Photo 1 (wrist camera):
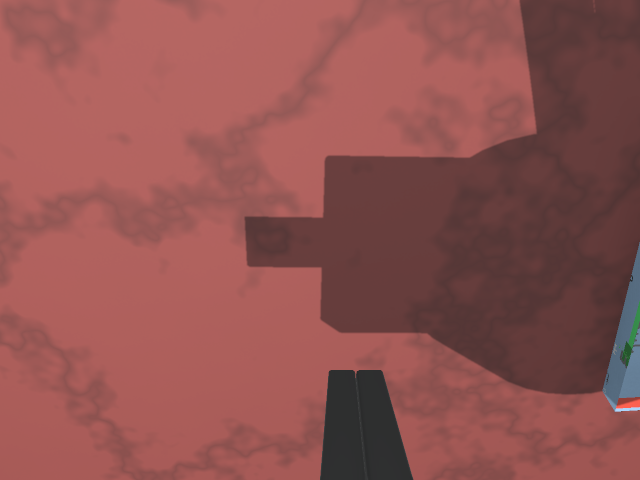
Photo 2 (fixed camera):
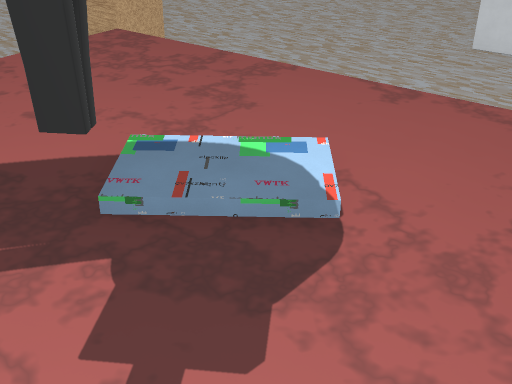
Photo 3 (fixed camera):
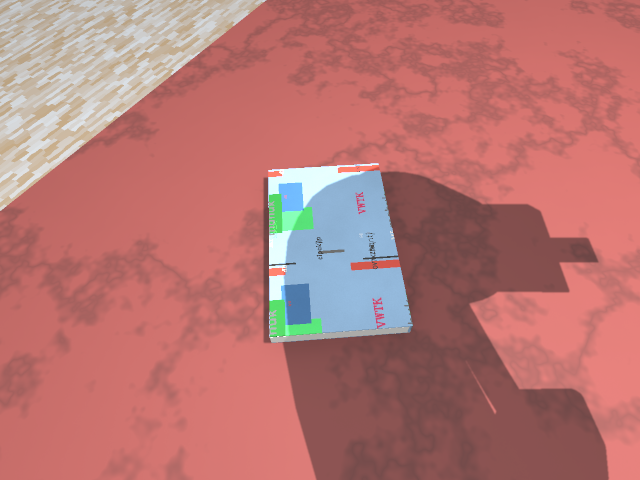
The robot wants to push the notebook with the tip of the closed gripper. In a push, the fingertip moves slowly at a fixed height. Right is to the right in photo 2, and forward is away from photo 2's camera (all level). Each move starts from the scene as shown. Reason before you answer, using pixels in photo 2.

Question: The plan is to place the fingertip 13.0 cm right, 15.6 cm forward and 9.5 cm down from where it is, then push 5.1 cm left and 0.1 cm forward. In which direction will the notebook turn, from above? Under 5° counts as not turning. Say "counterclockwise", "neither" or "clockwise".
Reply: Center of mass: (224, 172)
Path: (359, 173) to (280, 171)
The line of the push goes through the center of mass.
That leaves almost no lever to turn it.
Answer: neither

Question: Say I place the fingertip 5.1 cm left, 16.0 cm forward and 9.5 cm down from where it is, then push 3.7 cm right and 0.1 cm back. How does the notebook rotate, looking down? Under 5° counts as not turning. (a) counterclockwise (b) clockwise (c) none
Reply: Center of mass: (224, 172)
Path: (80, 167) to (136, 168)
The line of the push goes through the center of mass.
That leaves almost no lever to turn it.
Answer: c

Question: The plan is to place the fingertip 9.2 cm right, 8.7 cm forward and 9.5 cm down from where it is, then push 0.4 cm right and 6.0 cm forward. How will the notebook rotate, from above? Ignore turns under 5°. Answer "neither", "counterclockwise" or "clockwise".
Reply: Center of mass: (224, 172)
Path: (308, 229) to (307, 178)
Looking along the push, its line passes 5.3 cm right of the center of mass.
Pushing on the right turns it counterclockwise.
Answer: counterclockwise

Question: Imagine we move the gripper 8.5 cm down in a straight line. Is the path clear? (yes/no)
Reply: Path of the gripper's tip: (68, 127) to (99, 324)
Height above the table: 10.2 cm to 1.7 cm
Nothing is in the way.
Answer: yes
